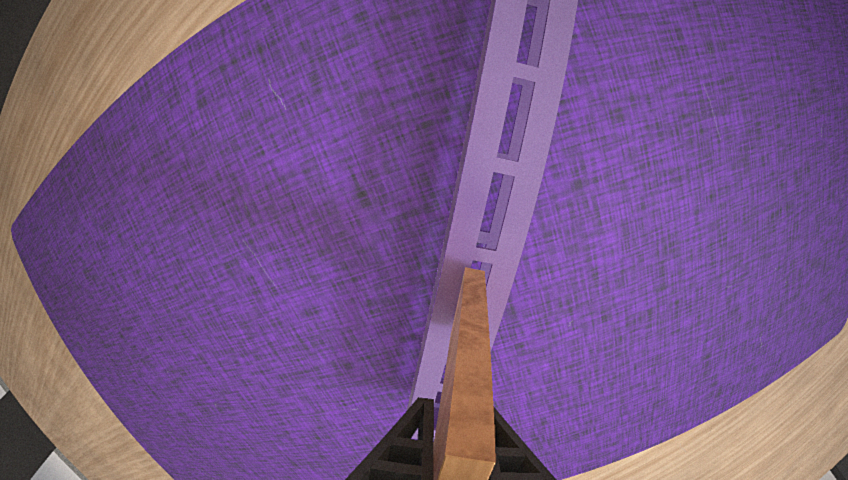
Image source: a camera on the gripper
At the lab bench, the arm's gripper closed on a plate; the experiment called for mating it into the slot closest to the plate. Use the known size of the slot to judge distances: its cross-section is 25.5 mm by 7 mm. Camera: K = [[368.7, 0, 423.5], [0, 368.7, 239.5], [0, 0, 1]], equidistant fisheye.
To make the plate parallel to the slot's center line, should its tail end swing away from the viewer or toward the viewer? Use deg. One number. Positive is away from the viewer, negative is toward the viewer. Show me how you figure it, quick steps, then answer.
Leading end at [467, 303]
50 mm back along its center line: [461, 390]
If it were straight, that would be at [478, 412]
The difference has a component of 21.9 px toward the viewer
At about 3.05 px/mm, that's 21.9 / 3.05 = 7.2 mm
Its tail end leans asin(7.2 / 50) = 8° that way, so its leading end points away from the viewer
Final answer: 8

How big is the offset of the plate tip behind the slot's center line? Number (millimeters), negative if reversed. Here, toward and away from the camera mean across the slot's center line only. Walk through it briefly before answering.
Leading end at [467, 303], slot at [474, 294]
Gap along the axis ≈ 3.3 mm
Pushed straight in, it lands at [466, 298]
Its miss has a component of 2.6 px away from the viewer
Scale that way ≈ 2.5 px/mm
Offset = 2.6 / 2.5 = 1.0 mm
Final answer: 1.0

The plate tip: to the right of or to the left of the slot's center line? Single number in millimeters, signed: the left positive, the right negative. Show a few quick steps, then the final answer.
Leading end at [467, 303], slot at [474, 294]
Gap along the axis ≈ 3.3 mm
Pushed straight in, it lands at [466, 298]
Its miss has a component of 7.7 px to the left
Scale that way ≈ 2.88 px/mm
Offset = 7.7 / 2.88 = 2.7 mm
Final answer: 2.7

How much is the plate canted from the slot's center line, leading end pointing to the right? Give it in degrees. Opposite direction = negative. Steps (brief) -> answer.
Leading end at [467, 303]
50 mm back along its center line: [461, 390]
If it were straight, that would be at [478, 412]
The difference has a component of 14.3 px to the left
At about 4.51 px/mm, that's 14.3 / 4.51 = 3.2 mm
Its tail end leans asin(3.2 / 50) = 4° that way, so its leading end points to the right
Final answer: 4

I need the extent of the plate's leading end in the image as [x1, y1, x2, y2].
[450, 266, 484, 336]

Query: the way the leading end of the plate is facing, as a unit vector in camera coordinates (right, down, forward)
[0.13, -0.22, 0.97]

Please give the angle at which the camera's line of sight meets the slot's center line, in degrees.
29

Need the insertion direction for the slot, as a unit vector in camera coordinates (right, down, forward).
[0.05, -0.35, 0.94]

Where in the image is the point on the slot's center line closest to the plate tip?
[474, 299]
